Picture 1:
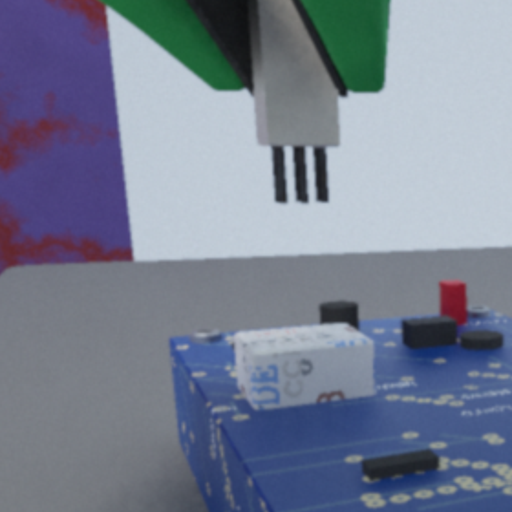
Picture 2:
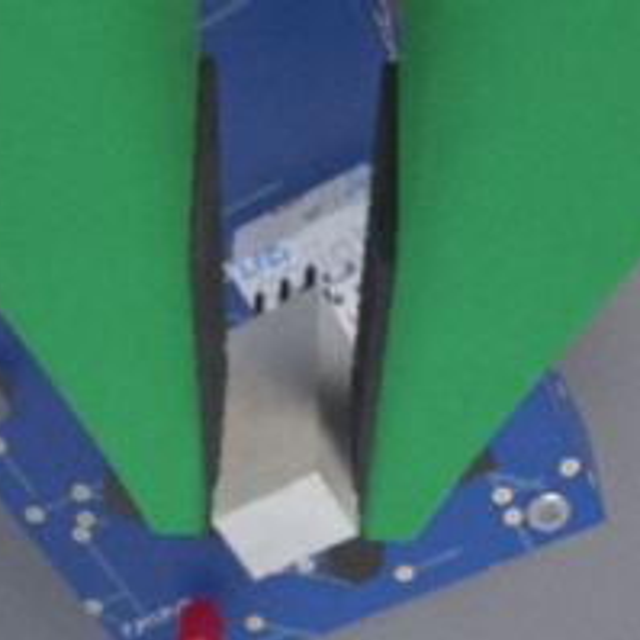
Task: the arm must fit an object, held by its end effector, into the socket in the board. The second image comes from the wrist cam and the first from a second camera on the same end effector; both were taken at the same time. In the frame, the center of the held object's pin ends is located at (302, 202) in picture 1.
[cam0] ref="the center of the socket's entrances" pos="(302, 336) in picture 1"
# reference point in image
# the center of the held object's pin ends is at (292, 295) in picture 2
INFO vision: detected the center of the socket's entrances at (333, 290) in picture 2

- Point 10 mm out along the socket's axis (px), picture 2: (333, 341)
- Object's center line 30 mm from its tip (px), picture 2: (286, 495)
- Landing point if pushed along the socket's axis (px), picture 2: (295, 196)
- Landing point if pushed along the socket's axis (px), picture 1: (311, 352)
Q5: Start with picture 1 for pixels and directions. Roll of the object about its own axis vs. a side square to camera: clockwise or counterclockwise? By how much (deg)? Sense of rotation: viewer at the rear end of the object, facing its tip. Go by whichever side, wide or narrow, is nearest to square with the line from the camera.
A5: Counterclockwise, 14 deg
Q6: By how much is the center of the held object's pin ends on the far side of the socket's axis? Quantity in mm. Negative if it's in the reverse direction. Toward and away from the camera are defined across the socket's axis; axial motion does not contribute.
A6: -10.4
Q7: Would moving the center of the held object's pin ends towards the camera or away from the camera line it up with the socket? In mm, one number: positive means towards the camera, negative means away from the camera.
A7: -10.4
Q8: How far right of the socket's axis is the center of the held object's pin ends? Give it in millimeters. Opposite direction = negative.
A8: 1.0
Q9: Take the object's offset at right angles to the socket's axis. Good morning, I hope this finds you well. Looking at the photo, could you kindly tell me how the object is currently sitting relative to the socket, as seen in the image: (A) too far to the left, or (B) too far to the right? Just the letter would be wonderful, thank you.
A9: B
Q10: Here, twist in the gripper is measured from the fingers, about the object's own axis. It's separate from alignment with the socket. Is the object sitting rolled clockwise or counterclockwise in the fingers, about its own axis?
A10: Counterclockwise
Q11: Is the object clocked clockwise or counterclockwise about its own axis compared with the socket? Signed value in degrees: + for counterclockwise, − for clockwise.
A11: 2
